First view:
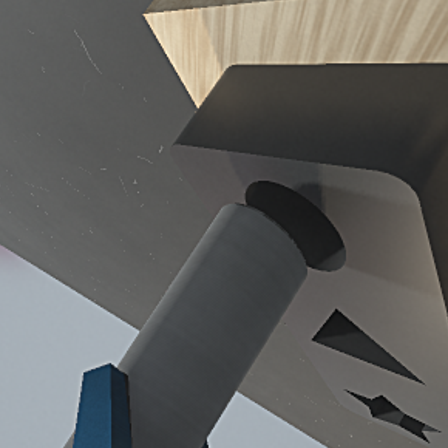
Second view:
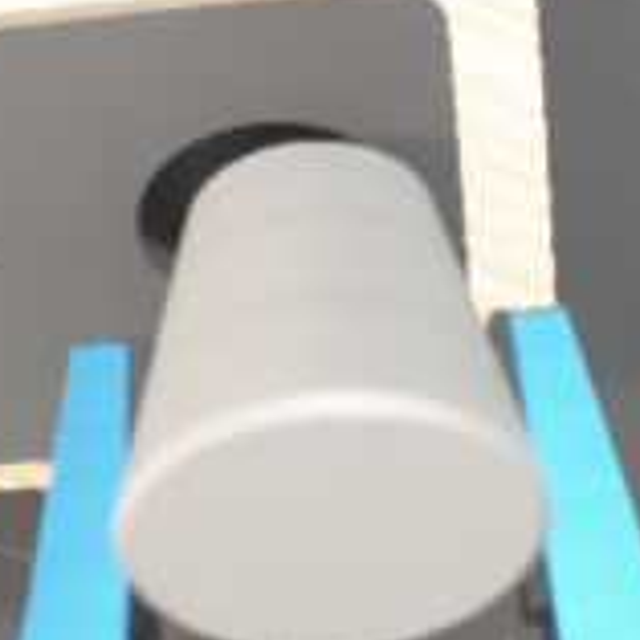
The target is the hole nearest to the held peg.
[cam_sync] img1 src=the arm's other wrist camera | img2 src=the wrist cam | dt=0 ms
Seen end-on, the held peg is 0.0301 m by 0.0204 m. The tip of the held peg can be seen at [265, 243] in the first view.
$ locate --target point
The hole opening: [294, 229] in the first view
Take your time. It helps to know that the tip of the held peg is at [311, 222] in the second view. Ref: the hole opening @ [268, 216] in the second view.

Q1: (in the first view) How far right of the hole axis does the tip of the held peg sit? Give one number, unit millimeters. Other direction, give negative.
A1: -3.9

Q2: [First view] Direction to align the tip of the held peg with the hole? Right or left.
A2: right

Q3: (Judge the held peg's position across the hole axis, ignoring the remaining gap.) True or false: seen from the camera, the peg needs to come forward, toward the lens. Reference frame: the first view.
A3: False

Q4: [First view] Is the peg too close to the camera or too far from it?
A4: Too close
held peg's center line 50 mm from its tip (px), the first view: [144, 432]
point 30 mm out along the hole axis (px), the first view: [226, 335]
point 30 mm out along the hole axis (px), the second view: [265, 288]
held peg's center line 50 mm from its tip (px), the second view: [322, 379]
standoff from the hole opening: 8.1 mm
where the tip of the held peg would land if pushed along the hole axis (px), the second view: [309, 205]
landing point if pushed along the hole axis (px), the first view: [284, 214]

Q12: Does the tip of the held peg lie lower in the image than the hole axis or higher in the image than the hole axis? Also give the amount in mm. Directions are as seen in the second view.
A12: higher, 1.4 mm
